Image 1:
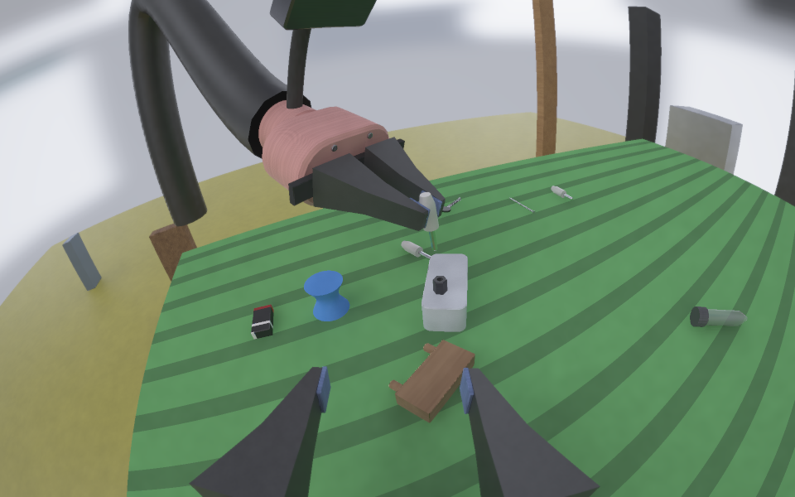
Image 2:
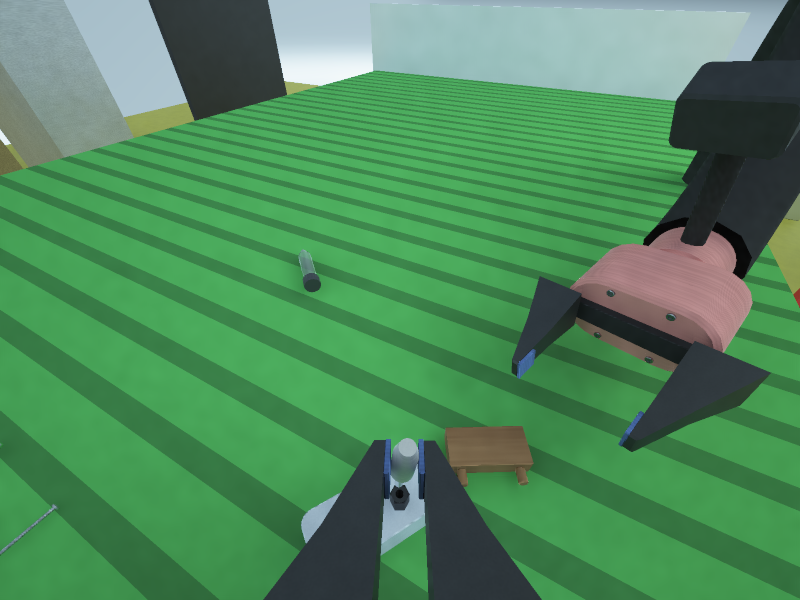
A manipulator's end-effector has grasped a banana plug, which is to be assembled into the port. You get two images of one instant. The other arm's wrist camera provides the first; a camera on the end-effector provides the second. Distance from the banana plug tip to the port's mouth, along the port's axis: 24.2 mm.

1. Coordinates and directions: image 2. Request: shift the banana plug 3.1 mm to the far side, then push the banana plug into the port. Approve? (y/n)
No. Swing the banana plug's upper end 5° left and 3° to the far side, pivoting on its tip. Then make that move, and push it straight in.
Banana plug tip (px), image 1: (434, 249)
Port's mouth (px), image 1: (439, 279)
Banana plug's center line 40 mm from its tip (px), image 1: (425, 197)
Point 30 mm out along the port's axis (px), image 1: (438, 243)
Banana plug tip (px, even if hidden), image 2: (398, 483)
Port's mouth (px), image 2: (399, 493)
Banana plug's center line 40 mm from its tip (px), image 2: (407, 449)
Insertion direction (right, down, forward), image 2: [-0.01, 0.73, 0.69]
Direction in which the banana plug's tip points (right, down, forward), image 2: [-0.10, 0.69, 0.71]
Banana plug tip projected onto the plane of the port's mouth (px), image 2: (399, 500)
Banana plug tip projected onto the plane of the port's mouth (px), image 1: (436, 277)
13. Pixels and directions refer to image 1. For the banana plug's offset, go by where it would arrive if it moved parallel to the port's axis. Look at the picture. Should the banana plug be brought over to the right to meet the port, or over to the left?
right
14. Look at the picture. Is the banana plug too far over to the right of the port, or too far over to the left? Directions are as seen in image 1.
left
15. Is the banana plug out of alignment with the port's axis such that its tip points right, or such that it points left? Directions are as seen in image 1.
Right
